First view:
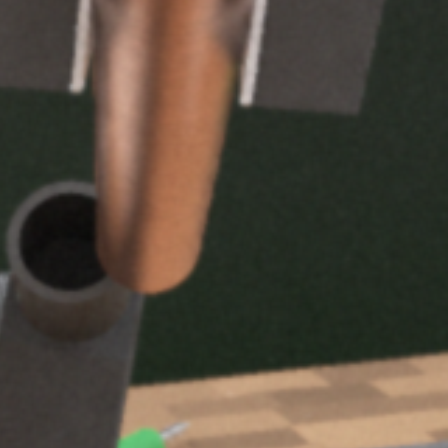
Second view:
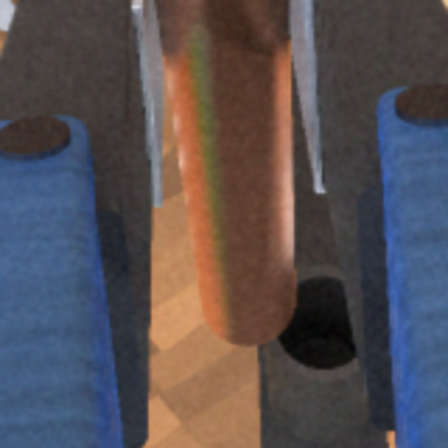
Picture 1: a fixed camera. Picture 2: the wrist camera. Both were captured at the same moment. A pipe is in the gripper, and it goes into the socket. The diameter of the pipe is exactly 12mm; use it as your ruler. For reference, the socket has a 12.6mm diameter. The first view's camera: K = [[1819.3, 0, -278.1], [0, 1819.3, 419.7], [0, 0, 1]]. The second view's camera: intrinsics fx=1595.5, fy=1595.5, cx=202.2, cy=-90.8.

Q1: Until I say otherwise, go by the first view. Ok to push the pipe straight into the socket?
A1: No. Move the pipe 9.2 mm to the left and 2.4 mm toward the top of the picture. Then guide it straight in.

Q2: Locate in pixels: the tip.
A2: x=148, y=243

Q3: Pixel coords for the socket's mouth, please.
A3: x=69, y=241

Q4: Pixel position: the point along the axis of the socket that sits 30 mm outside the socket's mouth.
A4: x=64, y=175

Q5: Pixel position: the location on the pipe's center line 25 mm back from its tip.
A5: x=153, y=187

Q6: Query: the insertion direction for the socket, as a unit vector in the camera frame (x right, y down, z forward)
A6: [0.20, 0.14, 0.97]

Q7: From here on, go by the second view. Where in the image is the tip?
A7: x=247, y=300

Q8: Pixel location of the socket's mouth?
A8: x=323, y=322

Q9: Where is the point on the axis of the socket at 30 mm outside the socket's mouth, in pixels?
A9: x=324, y=228

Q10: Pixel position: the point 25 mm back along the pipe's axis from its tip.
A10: x=241, y=219

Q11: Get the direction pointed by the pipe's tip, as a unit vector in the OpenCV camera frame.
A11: [0.05, 0.57, 0.82]

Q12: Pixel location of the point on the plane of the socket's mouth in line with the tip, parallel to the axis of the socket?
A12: x=249, y=320

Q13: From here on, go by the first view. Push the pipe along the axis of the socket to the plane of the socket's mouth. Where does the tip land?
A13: x=146, y=257

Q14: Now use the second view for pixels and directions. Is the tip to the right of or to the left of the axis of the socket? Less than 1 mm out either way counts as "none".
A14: left

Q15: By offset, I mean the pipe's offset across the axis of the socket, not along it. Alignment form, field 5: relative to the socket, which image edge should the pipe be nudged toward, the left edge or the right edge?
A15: Right edge
